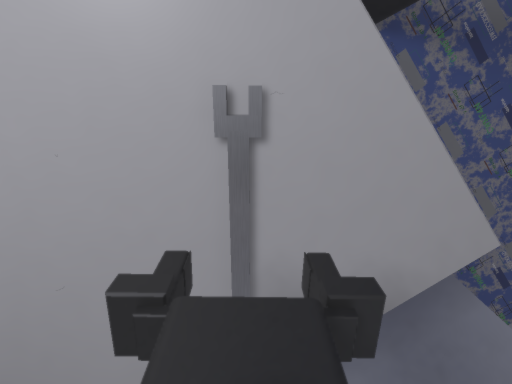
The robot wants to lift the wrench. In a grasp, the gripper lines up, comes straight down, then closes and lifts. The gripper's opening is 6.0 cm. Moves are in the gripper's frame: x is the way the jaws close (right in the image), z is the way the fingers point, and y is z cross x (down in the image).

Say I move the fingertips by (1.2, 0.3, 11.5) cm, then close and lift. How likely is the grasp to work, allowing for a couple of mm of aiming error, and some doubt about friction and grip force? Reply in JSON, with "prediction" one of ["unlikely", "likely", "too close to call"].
{"prediction": "too close to call"}
